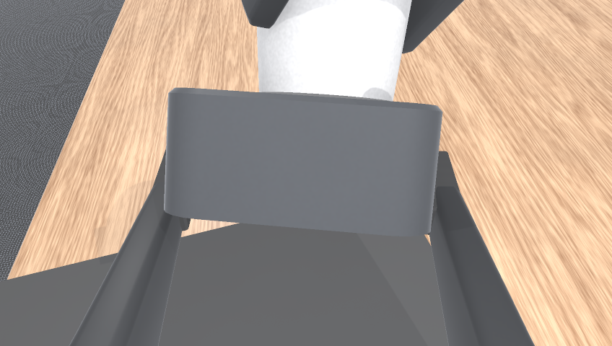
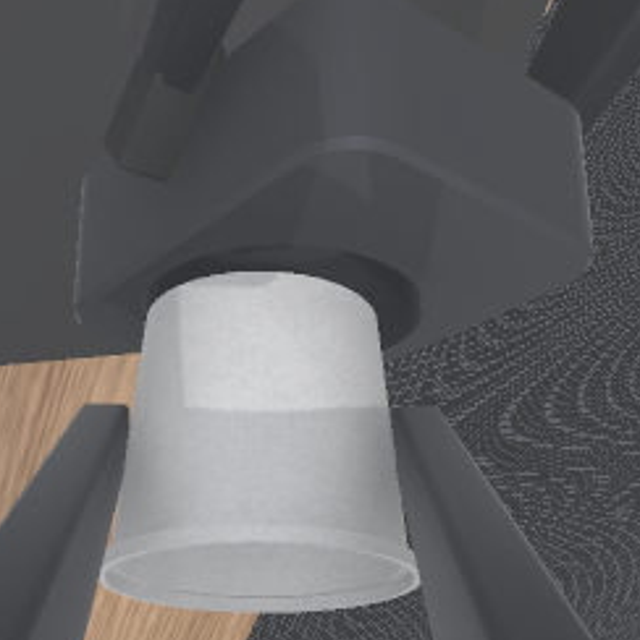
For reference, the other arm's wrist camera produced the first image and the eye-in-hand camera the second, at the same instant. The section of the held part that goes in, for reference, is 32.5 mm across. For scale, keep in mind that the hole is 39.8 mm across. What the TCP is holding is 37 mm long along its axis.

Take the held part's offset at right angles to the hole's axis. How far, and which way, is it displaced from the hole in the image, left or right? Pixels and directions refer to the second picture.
3.1 mm left
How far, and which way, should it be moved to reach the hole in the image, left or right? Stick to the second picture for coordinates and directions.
3.1 mm right
